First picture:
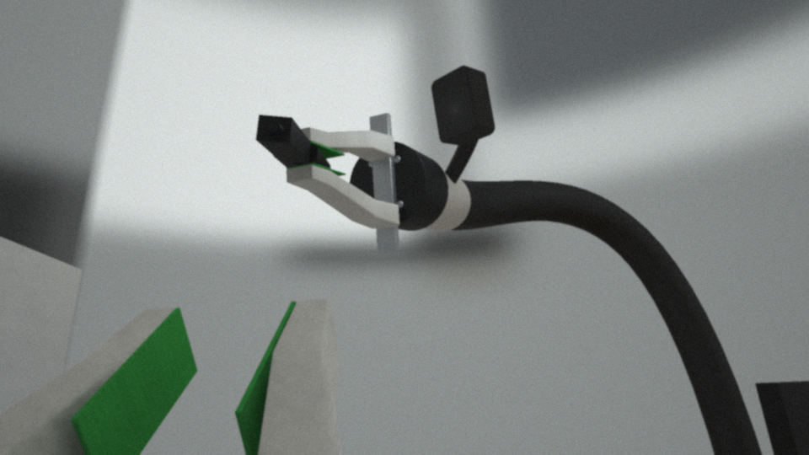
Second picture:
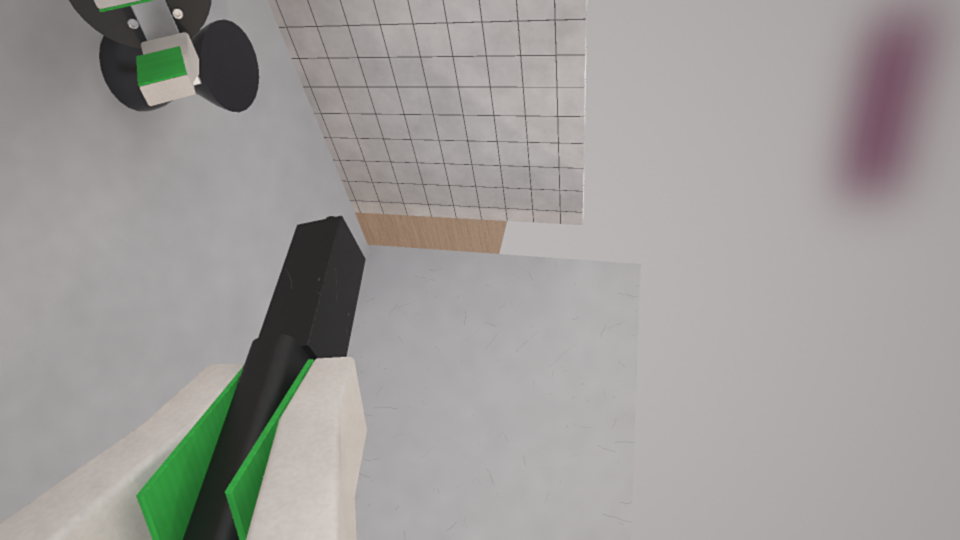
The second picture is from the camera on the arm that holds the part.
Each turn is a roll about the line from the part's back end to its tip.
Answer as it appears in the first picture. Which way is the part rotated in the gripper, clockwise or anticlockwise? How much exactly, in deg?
9° clockwise
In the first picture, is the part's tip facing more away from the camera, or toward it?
toward
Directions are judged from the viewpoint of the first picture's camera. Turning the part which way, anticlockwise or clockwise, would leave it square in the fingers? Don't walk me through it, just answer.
anticlockwise
